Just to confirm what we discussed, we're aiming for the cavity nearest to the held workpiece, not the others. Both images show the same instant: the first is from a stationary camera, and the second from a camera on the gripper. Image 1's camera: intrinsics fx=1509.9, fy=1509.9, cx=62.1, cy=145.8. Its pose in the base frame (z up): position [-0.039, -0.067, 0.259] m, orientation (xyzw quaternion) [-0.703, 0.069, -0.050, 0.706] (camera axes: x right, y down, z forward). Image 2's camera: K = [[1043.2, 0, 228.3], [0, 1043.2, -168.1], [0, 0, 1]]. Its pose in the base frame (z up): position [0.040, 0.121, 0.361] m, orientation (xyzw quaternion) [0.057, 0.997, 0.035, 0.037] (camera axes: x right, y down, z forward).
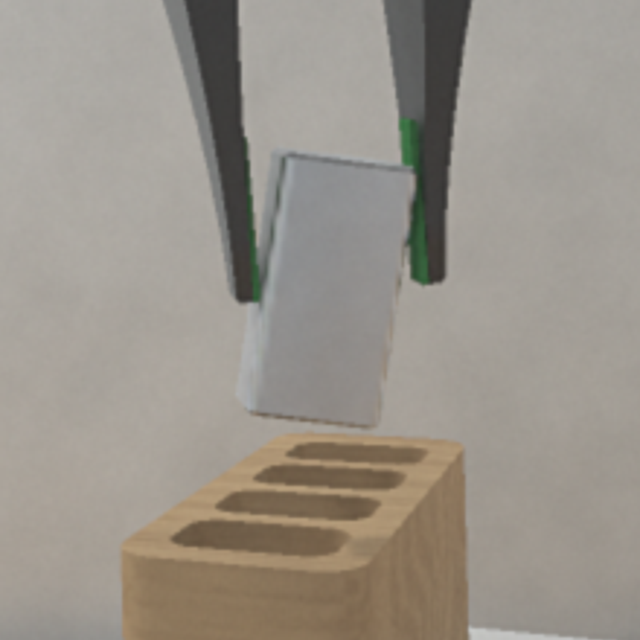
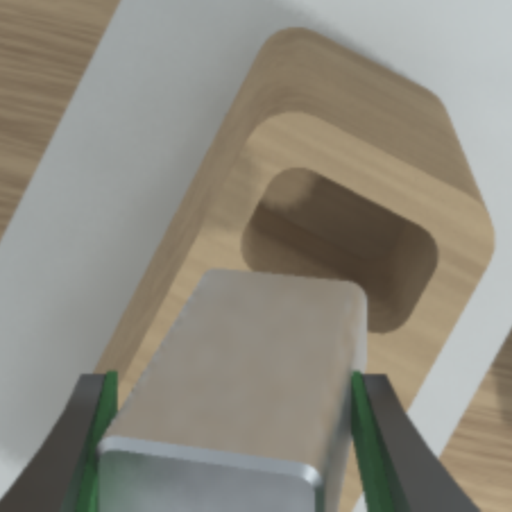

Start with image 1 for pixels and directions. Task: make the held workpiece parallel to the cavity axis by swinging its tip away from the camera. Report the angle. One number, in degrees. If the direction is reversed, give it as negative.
-3
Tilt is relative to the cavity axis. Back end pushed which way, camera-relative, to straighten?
Away from the camera.
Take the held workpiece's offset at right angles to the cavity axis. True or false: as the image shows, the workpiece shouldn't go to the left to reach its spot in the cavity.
False
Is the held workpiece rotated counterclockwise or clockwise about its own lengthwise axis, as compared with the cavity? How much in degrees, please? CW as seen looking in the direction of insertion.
Counterclockwise, 27 degrees
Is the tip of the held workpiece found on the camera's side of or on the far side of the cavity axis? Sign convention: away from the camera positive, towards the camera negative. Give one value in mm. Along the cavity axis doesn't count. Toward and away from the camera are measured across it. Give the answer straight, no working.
2
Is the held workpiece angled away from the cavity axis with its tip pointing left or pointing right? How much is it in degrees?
Left, 10 degrees
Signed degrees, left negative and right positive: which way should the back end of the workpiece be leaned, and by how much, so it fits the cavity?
-10°
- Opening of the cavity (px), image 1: (260, 537)
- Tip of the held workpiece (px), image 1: (306, 413)
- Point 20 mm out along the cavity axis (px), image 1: (257, 430)
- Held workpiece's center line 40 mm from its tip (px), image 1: (337, 204)
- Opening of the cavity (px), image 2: (338, 250)
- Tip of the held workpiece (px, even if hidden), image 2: (282, 320)
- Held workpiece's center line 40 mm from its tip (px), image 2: (223, 474)
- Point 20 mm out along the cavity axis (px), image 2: (343, 312)
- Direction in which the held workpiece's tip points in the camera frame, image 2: [0.22, 0.02, 0.97]
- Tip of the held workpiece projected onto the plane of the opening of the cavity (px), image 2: (285, 249)
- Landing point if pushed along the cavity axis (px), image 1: (309, 535)
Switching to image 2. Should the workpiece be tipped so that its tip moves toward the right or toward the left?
Its tip should move toward the left.
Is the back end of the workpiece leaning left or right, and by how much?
Left, 9°
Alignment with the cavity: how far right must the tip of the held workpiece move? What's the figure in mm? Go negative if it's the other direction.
9
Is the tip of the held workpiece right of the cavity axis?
No
